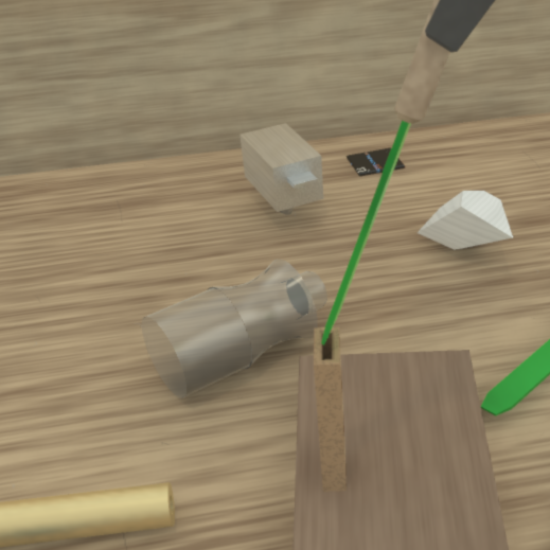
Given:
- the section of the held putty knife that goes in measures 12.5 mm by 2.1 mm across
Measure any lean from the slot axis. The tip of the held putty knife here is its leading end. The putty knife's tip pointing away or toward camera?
toward
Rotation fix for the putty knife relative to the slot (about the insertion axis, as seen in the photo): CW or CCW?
CCW
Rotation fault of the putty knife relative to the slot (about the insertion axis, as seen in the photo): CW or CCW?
CW
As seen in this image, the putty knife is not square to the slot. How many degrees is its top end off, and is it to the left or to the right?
21 degrees, to the right
